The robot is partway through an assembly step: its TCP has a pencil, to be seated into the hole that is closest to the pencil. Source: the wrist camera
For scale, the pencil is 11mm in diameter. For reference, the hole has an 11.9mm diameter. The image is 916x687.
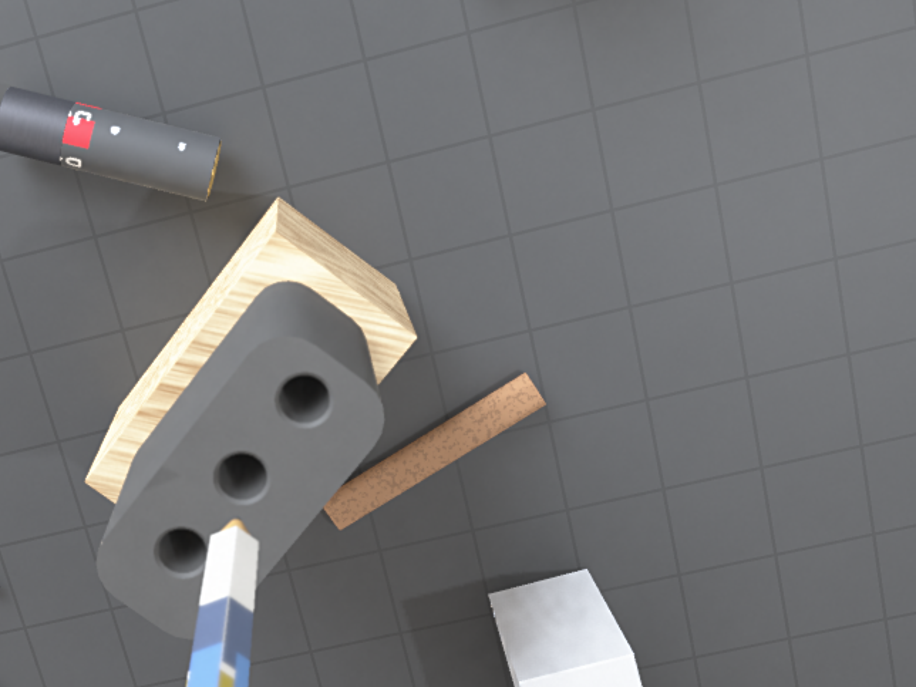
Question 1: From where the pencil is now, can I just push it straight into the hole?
Yes. It's lined up and straight, so slide it straight in.
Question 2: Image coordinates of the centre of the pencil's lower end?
[237, 519]
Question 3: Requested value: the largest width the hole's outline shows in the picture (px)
50 px
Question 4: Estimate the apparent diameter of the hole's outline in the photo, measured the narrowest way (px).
47 px
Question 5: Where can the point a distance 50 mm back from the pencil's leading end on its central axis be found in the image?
[222, 640]
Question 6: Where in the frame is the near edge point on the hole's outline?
[244, 454]
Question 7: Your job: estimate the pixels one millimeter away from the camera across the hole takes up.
4.0
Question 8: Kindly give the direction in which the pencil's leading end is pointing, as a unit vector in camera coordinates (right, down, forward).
[0.05, -0.25, 0.97]
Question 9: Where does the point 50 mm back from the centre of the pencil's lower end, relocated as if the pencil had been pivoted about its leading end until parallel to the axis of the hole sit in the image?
[223, 639]
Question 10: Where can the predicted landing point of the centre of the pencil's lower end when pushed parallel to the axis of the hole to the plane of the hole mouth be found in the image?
[242, 477]
